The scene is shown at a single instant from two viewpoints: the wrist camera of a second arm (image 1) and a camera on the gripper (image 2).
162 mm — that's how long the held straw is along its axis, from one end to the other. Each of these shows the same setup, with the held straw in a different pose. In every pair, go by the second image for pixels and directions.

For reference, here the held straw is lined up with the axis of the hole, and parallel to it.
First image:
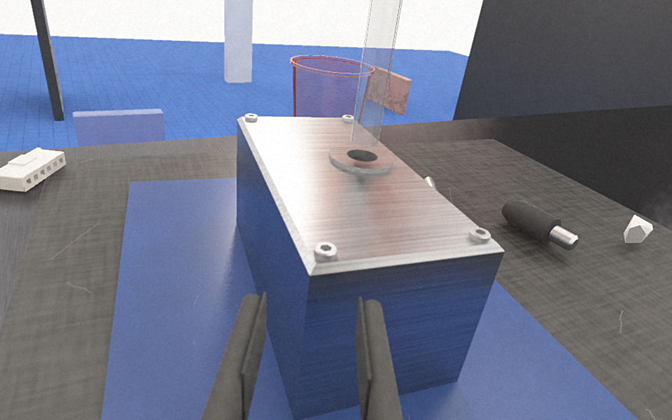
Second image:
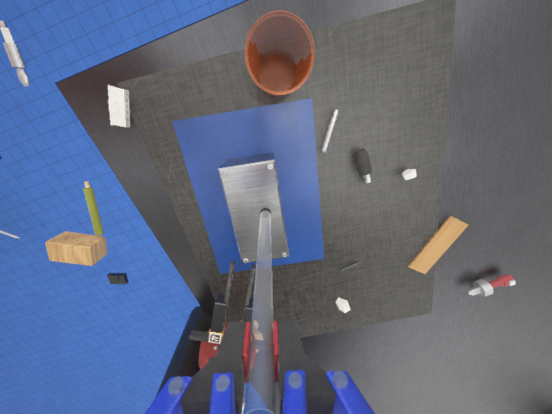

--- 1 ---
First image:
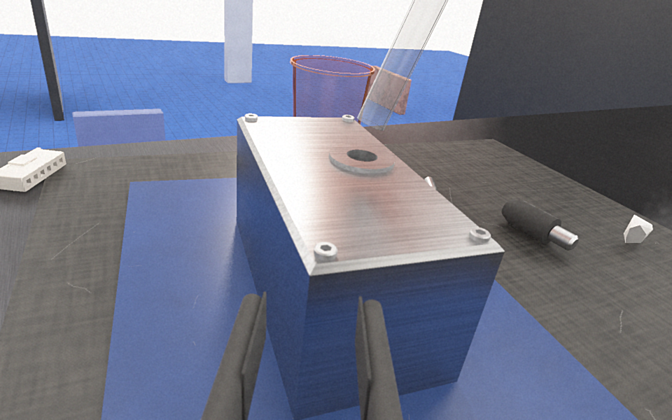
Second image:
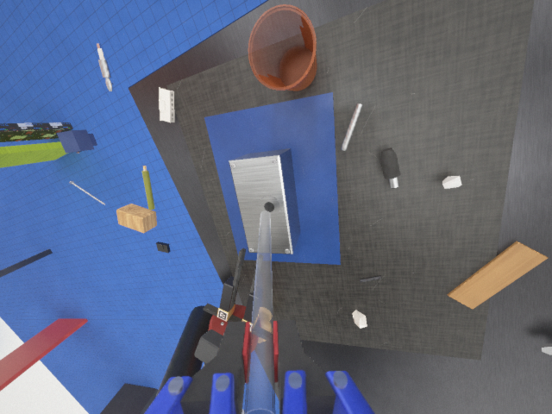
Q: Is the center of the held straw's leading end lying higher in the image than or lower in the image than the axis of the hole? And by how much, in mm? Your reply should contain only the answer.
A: lower, 3.6 mm
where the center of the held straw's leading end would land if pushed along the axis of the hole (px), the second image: (269, 210)

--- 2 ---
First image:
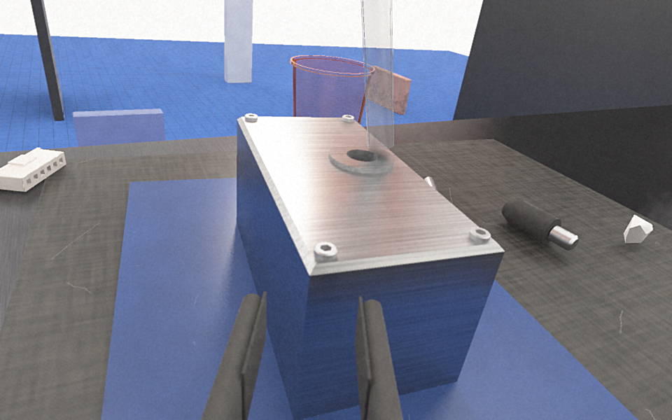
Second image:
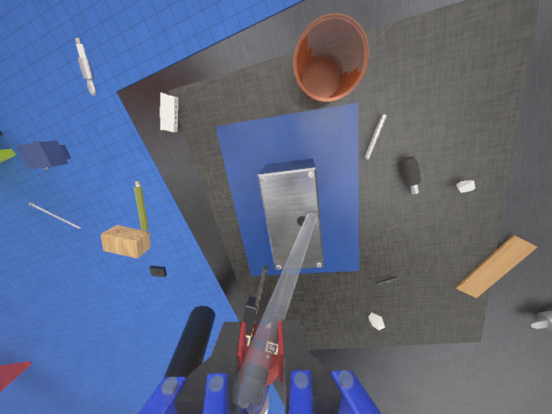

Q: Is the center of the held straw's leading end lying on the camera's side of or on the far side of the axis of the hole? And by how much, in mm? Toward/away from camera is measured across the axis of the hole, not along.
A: camera's side, 5.1 mm
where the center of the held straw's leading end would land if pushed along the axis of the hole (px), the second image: (311, 216)
